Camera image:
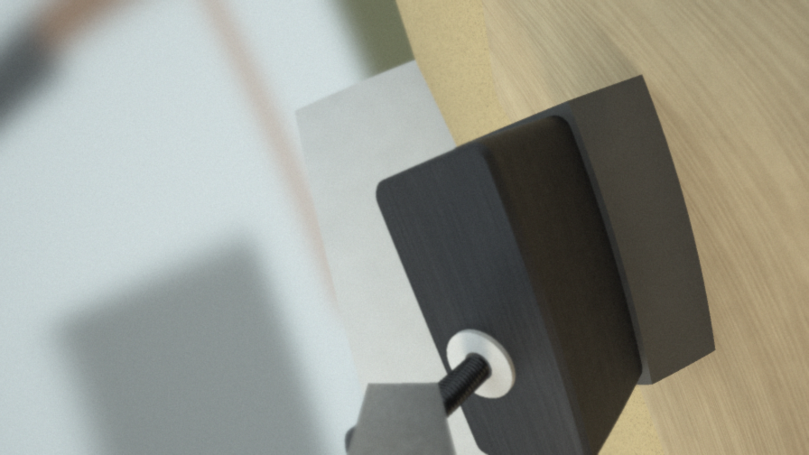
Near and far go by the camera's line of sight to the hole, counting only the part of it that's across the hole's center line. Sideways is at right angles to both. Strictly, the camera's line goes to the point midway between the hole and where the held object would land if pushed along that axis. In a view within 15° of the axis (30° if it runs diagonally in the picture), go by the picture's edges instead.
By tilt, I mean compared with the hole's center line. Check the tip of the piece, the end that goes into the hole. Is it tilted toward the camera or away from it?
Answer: Away from it

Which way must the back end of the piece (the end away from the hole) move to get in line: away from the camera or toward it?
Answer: Away from the camera

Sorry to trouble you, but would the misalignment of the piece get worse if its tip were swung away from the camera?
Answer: Yes
